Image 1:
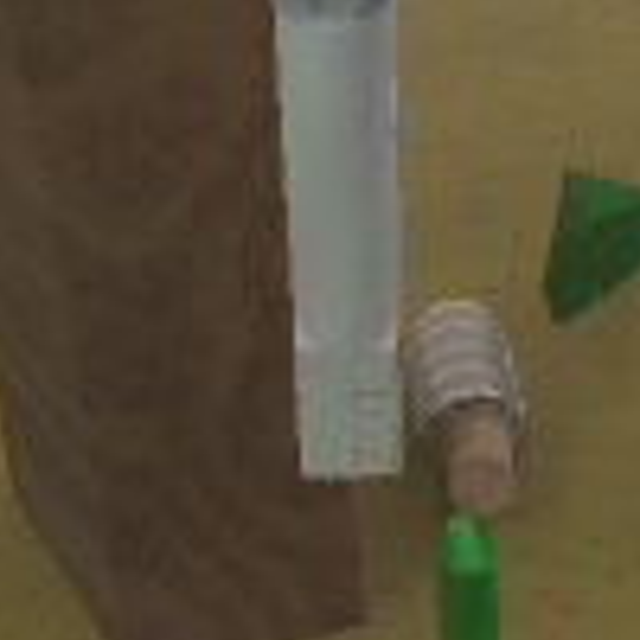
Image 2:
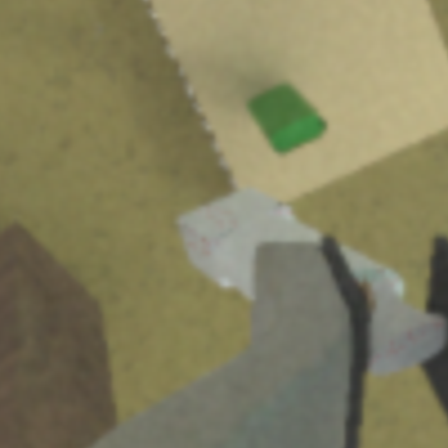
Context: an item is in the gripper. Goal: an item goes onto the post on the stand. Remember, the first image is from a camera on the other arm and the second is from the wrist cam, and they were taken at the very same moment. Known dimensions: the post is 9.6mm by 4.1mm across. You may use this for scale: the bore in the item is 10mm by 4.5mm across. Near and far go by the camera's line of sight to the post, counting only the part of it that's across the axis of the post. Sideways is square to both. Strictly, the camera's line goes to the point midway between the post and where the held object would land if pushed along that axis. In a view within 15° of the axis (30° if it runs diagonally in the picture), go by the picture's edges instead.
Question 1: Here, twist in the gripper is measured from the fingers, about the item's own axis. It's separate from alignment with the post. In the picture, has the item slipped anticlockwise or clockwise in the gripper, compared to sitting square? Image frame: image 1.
anticlockwise
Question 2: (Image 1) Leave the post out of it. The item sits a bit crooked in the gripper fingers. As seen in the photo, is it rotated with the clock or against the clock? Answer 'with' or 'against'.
against
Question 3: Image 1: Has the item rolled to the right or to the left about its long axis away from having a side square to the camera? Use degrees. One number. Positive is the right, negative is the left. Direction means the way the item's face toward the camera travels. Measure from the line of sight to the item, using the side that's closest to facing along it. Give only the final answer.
-3
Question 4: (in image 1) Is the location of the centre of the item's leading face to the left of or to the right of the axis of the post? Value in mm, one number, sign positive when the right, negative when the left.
-8.7
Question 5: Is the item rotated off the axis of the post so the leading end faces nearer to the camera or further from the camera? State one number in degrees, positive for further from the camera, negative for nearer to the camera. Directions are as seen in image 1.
16
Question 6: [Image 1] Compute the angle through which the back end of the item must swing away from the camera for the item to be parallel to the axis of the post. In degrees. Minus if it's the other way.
16
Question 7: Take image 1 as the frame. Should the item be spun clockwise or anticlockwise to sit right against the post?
anticlockwise
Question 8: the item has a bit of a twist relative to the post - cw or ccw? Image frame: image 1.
cw
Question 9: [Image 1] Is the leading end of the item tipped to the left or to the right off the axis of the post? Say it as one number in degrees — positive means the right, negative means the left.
-1
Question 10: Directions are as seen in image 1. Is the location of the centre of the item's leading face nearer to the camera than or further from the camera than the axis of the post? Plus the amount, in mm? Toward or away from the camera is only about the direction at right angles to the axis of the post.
Further, 16.5 mm
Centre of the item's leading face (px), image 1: (353, 428)
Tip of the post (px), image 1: (464, 535)
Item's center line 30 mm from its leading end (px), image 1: (339, 120)
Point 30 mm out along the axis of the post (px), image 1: (453, 168)
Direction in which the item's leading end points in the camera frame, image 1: [-0.07, 0.81, 0.59]
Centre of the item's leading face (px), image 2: (221, 224)
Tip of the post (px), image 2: (299, 136)
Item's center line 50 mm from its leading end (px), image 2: (390, 331)
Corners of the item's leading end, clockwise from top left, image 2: (175, 218), (251, 185), (265, 230), (190, 263)
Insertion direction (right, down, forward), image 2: [-0.06, -0.31, 0.95]
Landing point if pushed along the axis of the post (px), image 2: (218, 217)
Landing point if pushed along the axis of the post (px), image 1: (355, 460)
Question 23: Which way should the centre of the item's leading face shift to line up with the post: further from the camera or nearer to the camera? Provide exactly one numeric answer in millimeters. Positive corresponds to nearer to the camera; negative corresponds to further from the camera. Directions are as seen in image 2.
5.4
